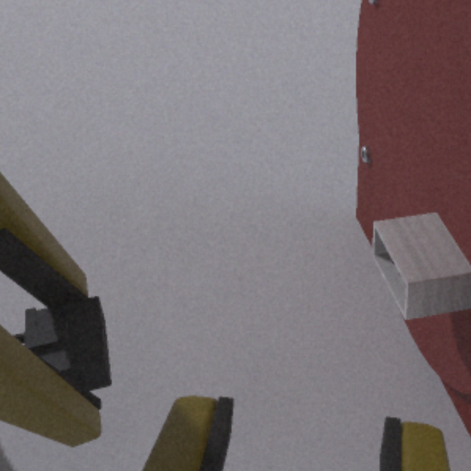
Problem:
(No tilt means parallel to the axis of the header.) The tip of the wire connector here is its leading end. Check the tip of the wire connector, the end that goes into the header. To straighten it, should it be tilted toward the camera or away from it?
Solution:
Away from it
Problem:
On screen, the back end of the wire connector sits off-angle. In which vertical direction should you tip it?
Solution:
Up
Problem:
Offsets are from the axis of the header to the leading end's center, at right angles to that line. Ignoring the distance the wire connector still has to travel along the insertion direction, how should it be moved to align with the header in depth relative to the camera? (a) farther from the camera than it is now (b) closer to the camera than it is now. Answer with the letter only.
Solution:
b
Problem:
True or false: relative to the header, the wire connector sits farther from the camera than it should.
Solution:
True
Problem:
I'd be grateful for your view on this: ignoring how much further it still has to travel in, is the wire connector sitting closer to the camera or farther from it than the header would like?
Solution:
farther
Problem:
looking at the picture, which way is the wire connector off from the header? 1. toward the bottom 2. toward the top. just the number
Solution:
1
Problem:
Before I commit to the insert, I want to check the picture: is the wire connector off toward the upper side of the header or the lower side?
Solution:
It's off toward the lower side in the picture.
